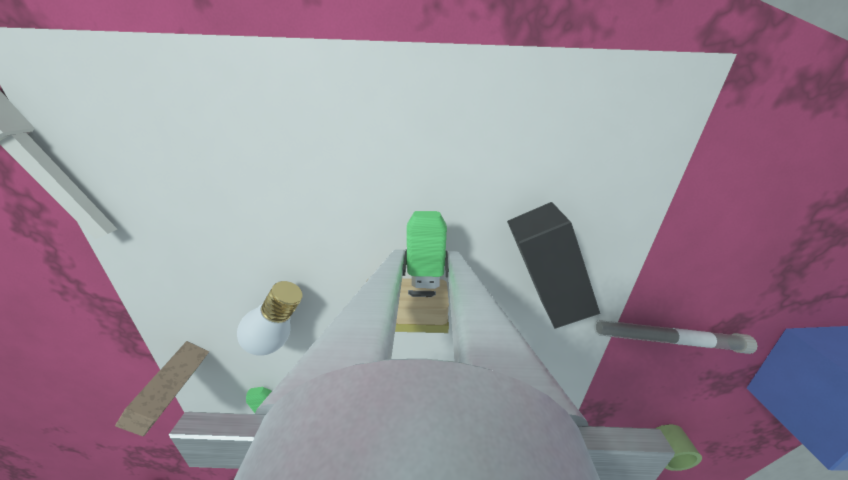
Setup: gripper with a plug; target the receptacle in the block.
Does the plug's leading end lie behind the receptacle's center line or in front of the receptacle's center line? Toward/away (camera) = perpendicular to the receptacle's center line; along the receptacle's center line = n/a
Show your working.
Tip at [425, 285], receptacle at [421, 293]
Gap along the axis ≈ 10.5 mm
Pushed straight in, it lands at [424, 301]
Its miss has a component of 7.9 px toward the viewer
Scale that way ≈ 1.21 px/mm
Offset = 7.9 / 1.21 = 6.5 mm
Answer: in front
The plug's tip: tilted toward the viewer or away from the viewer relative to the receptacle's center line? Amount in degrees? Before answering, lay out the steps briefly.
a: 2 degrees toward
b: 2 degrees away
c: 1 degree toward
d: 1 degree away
If it were straight, the plug would be seen about 53° from end-on
It's seen about 51° from end-on
Its tail end leans 53 - 51 = 2° toward the viewer, so its tip points away from the viewer
Answer: b
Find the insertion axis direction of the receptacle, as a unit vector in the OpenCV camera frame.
[-0.02, 0.88, 0.48]
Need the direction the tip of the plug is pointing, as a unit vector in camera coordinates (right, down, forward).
[-0.01, 0.86, 0.51]
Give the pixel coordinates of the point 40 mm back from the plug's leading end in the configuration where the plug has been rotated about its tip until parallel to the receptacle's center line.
[427, 213]
